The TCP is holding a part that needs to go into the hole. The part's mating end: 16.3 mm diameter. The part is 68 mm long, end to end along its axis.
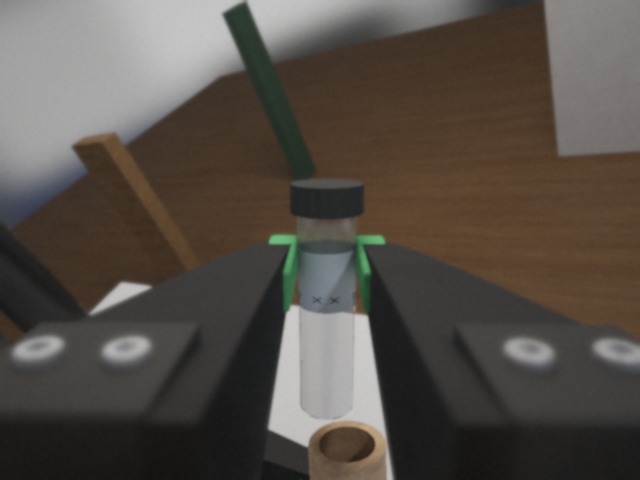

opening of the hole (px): (347, 443)
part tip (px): (326, 405)
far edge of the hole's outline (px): (345, 426)
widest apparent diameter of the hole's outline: 57 px
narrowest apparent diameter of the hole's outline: 36 px
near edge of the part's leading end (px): (326, 419)
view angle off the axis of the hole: 54°
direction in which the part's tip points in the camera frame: [0.00, 0.97, 0.25]
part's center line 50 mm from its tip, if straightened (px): (318, 247)
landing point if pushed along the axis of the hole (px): (328, 435)
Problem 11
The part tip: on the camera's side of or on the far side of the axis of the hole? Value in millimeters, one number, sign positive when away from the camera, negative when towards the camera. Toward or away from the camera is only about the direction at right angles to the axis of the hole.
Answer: +4.1
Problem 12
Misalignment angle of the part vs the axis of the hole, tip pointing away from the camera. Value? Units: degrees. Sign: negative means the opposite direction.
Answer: +1
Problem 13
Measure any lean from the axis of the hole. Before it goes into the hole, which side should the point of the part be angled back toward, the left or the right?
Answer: It should be angled back toward the right.
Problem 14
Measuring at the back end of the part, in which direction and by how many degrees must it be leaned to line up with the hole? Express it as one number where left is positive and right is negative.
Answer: +3°
